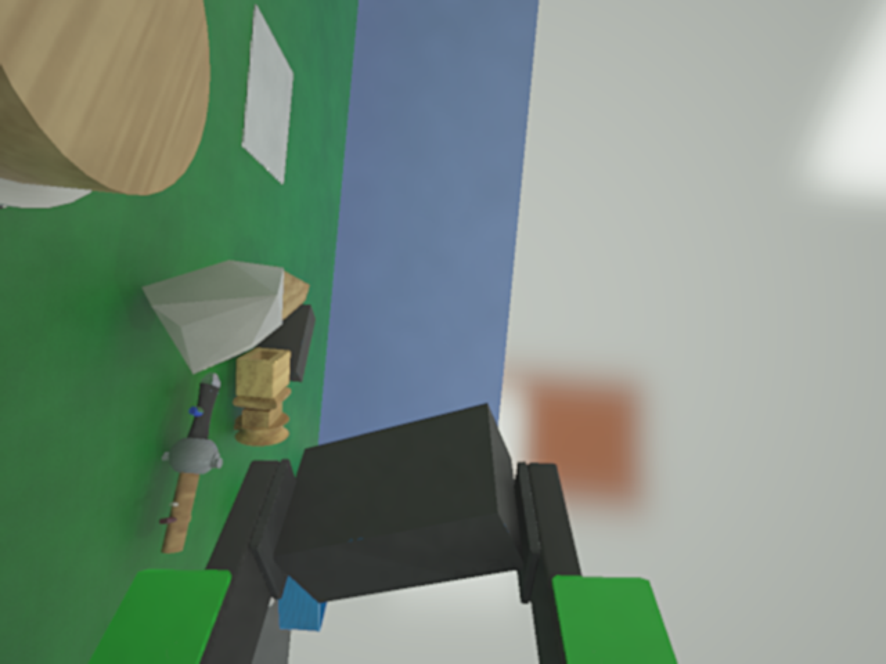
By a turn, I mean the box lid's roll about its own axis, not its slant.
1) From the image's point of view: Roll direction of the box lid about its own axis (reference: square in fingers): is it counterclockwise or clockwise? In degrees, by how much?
counterclockwise, 20°
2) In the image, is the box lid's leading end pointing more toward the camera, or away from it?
away
